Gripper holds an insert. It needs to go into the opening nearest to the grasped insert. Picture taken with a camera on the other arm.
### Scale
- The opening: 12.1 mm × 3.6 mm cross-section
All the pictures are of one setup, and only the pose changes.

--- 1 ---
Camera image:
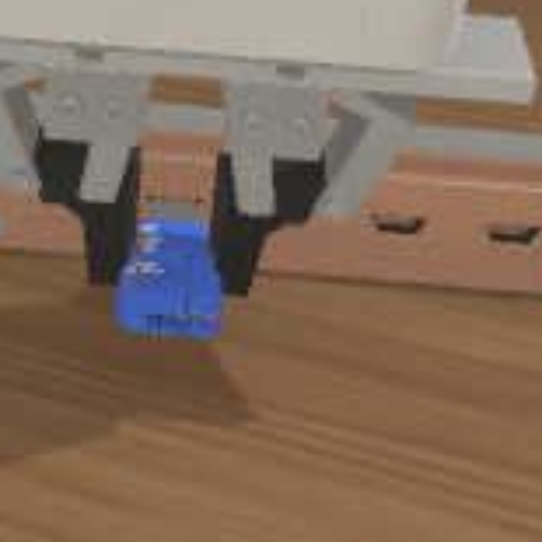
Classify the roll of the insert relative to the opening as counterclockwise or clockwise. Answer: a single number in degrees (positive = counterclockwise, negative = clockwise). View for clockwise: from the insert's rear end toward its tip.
0
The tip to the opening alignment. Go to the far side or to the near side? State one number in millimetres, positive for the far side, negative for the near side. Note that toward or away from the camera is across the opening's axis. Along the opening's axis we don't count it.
0
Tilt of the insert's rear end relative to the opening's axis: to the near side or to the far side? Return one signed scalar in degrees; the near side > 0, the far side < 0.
0
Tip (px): (173, 206)

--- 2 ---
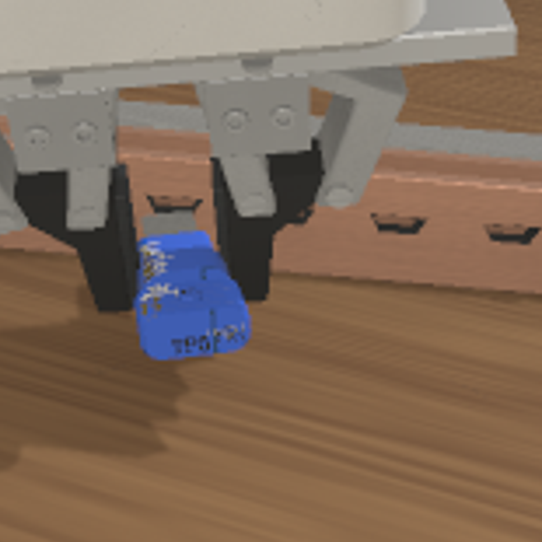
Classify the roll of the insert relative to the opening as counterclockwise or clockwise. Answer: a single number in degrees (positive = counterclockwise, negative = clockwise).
10
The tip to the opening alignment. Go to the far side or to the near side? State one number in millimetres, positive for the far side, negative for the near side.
1
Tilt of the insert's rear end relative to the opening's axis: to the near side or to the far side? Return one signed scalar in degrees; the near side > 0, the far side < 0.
0
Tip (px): (166, 218)

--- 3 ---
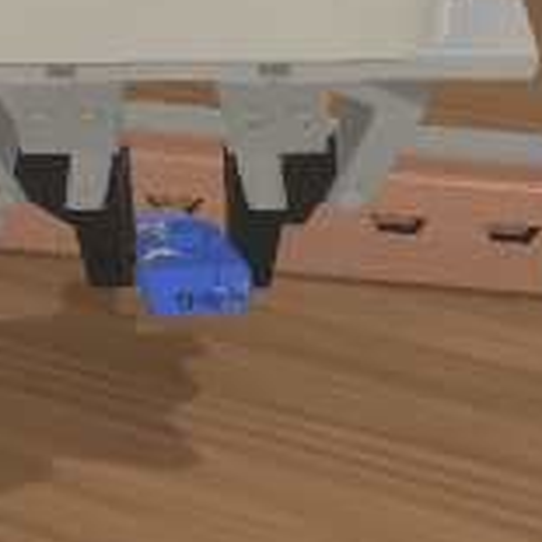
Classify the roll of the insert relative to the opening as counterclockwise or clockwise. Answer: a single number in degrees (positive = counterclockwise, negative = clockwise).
6
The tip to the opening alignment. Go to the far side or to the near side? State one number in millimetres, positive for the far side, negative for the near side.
1
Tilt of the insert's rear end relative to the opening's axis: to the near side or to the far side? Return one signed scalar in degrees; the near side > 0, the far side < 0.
6
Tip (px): (156, 212)

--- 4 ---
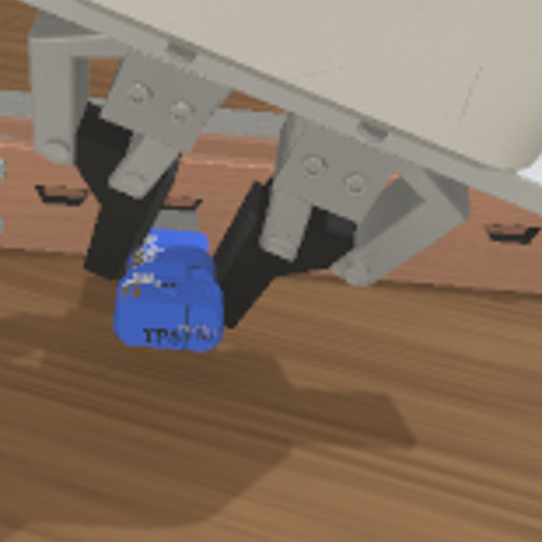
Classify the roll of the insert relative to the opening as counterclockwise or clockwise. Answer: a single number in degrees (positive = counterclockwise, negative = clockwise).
0
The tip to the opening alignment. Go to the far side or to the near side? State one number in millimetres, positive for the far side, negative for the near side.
0
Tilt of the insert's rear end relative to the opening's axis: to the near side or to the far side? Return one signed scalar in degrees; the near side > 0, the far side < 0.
0
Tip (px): (173, 215)

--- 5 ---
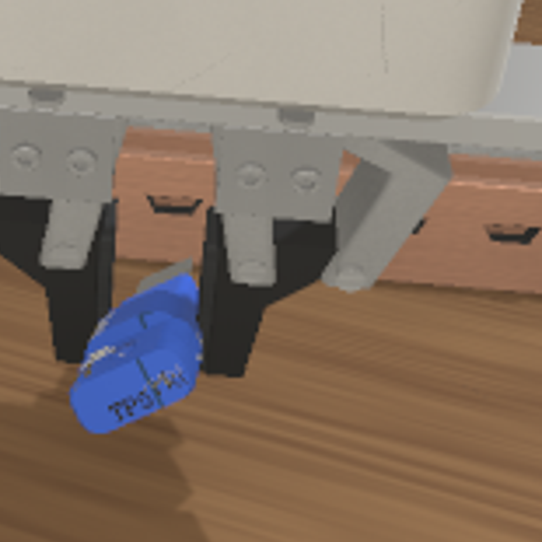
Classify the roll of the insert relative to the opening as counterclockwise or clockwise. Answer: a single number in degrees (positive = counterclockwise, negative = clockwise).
32
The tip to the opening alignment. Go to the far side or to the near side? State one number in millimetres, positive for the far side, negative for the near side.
2
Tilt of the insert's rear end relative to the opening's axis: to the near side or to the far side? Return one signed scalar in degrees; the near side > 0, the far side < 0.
4
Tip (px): (170, 272)
